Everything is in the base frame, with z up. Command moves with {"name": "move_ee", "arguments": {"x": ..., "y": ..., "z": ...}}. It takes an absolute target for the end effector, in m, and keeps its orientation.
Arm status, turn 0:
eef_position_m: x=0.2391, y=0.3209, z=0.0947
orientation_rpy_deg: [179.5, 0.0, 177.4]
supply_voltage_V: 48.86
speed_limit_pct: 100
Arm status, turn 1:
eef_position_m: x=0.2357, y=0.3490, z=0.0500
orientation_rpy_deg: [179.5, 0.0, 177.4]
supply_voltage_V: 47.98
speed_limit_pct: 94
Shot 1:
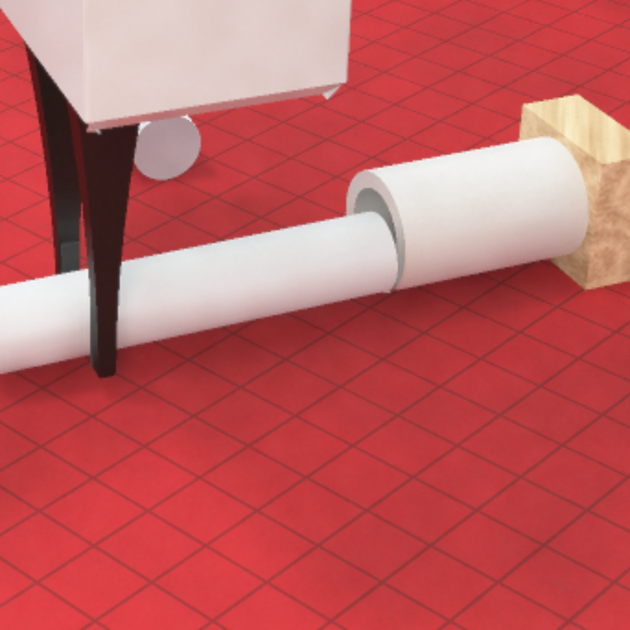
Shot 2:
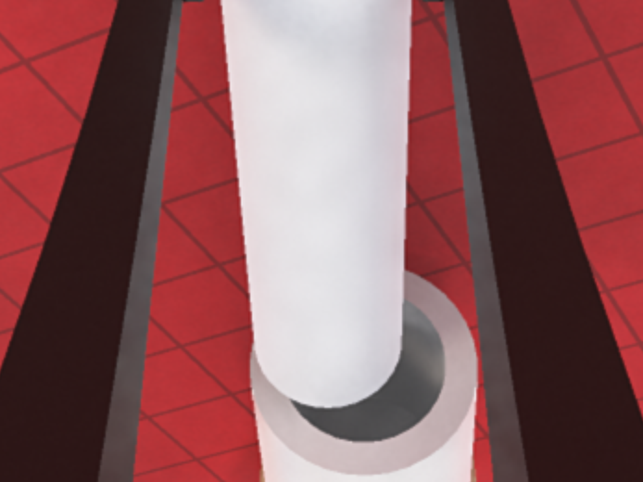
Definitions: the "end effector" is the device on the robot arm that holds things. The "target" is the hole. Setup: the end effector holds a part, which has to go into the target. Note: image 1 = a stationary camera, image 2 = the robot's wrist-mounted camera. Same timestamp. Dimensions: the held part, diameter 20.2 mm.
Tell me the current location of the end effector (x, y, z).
x=0.2357, y=0.3490, z=0.0500
